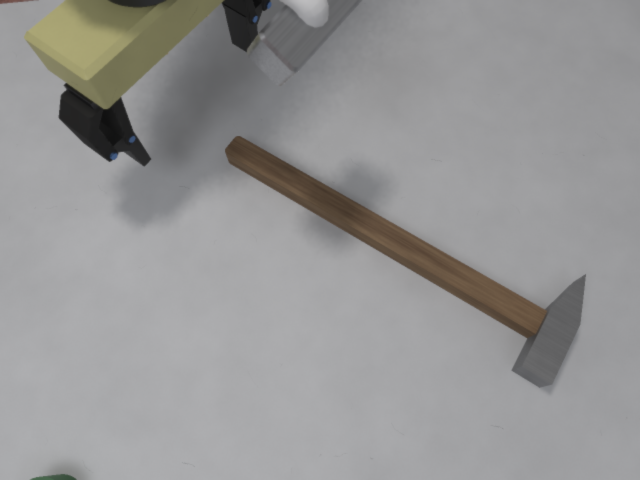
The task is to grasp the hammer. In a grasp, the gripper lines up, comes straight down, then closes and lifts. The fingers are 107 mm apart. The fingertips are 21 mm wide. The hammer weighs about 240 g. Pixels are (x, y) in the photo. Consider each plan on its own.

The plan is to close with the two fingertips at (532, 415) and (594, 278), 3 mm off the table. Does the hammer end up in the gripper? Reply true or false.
false

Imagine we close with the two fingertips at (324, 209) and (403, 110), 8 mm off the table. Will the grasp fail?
Yes.

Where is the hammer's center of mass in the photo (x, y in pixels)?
(517, 315)

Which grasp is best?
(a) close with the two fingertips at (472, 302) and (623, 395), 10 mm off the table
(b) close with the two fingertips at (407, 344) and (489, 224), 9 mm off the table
(b)

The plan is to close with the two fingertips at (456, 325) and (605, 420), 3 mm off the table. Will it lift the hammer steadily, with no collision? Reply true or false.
true

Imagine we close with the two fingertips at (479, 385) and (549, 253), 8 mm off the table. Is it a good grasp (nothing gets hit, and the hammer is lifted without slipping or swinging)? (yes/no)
yes
